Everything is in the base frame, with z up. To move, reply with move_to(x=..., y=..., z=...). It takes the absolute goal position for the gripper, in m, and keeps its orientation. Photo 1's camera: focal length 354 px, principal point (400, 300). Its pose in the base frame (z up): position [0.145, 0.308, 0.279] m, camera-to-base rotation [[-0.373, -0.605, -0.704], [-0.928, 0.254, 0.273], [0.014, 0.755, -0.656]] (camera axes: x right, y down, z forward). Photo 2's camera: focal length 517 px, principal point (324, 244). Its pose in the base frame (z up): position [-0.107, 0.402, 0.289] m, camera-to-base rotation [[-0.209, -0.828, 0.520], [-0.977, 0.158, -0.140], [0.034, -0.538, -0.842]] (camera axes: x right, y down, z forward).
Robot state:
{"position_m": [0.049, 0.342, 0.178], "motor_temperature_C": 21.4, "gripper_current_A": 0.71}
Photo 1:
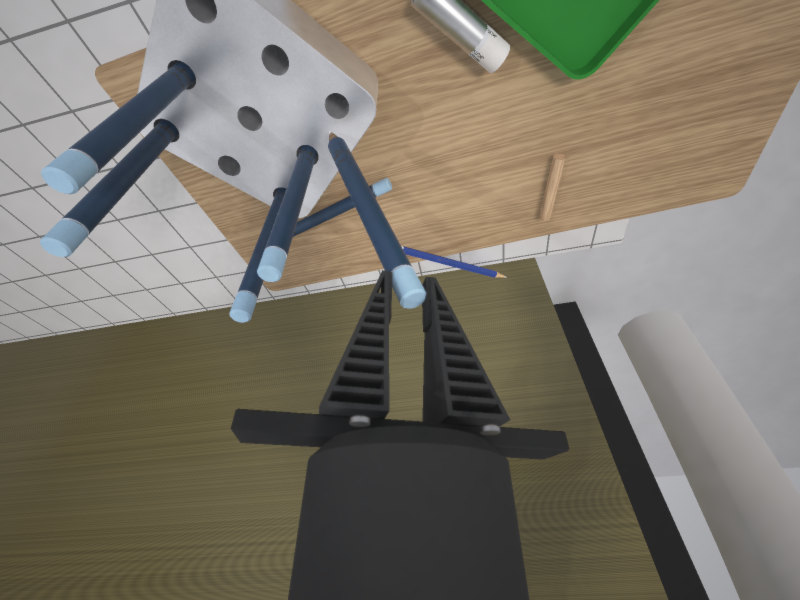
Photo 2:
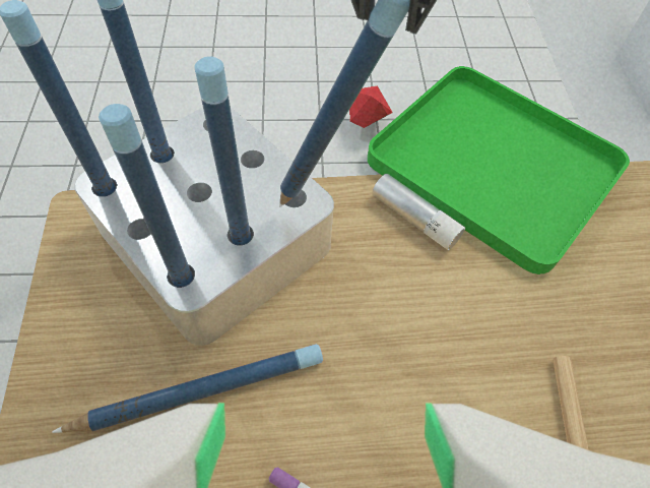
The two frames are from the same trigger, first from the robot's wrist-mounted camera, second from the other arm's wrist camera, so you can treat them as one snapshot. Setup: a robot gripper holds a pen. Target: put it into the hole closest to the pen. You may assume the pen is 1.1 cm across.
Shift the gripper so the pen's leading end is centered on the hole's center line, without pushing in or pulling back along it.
move_to(x=0.059, y=0.332, z=0.178)

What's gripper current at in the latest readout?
0.71 A
